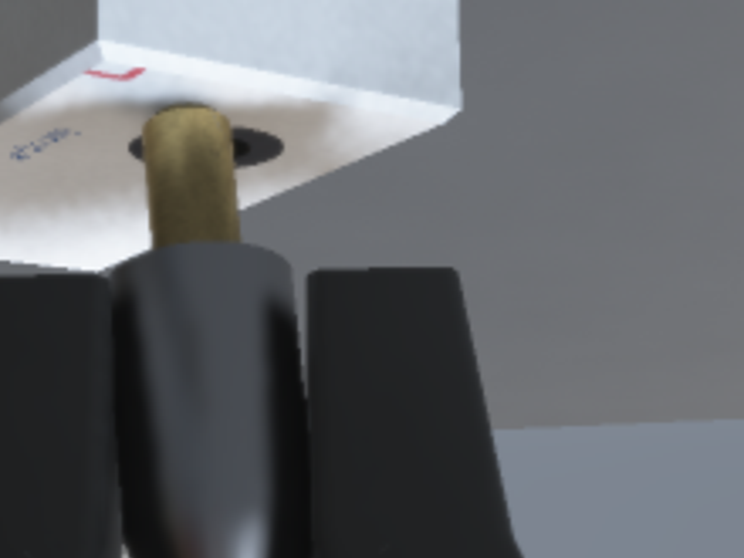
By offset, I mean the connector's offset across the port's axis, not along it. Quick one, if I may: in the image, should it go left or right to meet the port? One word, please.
right

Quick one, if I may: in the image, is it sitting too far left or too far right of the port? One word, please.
left

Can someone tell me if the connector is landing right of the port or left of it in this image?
It's landing left of it.

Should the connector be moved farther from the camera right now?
Yes

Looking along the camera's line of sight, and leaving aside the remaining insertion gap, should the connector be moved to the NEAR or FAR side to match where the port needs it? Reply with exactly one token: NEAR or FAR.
FAR

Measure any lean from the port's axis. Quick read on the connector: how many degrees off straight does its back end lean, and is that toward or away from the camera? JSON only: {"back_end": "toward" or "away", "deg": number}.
{"back_end": "toward", "deg": 11}

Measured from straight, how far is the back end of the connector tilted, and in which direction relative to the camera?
11°, toward the camera

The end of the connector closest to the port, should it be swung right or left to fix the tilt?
It should be swung right.

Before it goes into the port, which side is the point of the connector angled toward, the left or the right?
It's angled toward the left.
